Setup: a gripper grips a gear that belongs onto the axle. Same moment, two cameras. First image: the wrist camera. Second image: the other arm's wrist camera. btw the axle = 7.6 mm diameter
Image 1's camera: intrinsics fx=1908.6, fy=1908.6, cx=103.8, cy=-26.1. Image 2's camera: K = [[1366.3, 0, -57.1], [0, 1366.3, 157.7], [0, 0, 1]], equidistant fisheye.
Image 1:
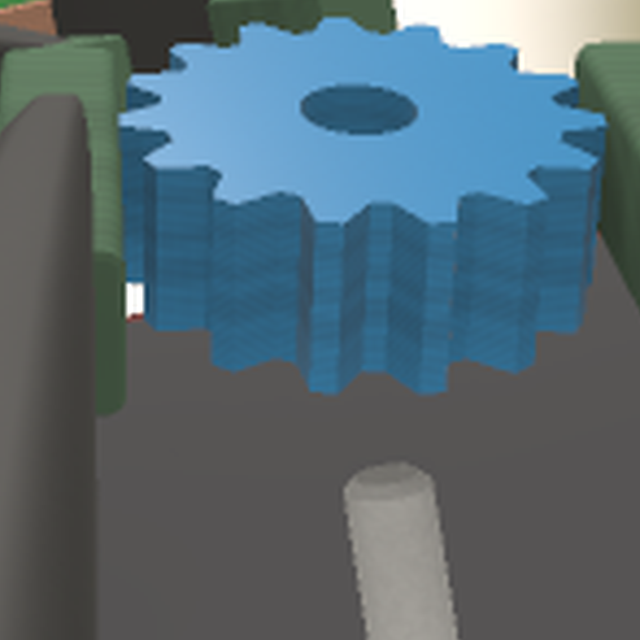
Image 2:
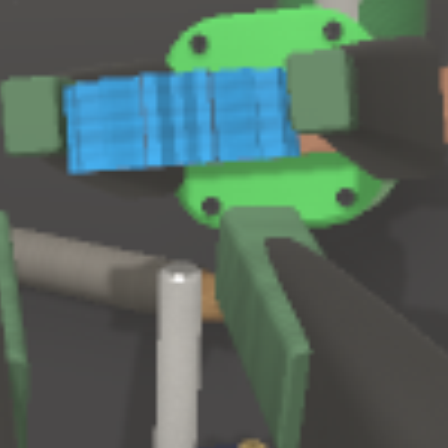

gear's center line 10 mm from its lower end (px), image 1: (356, 158)
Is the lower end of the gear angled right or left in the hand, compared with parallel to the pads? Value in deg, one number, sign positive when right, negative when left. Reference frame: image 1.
0
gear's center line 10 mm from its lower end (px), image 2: (180, 106)
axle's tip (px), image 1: (385, 474)
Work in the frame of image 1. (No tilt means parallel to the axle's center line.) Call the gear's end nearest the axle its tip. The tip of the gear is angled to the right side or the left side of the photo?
It is angled to the left side.
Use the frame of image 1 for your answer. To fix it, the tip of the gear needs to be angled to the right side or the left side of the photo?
It needs to be angled to the right side.
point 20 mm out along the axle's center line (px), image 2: (183, 161)
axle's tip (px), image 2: (181, 268)
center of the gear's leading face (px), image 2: (185, 164)
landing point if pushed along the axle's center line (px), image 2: (183, 264)
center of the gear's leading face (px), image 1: (352, 264)
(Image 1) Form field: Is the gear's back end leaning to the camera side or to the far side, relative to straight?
The back end leans 19° to the camera side.
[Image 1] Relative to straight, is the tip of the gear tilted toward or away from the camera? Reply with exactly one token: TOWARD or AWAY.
AWAY
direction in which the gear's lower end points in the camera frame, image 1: [0.01, 0.93, 0.36]
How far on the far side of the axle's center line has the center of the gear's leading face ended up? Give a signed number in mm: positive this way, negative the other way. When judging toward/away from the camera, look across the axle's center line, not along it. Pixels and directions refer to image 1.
-1.8
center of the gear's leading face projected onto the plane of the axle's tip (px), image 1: (387, 480)
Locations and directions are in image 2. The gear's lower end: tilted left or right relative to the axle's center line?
right
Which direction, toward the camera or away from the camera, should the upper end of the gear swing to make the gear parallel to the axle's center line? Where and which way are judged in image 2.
toward
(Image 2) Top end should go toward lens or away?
toward
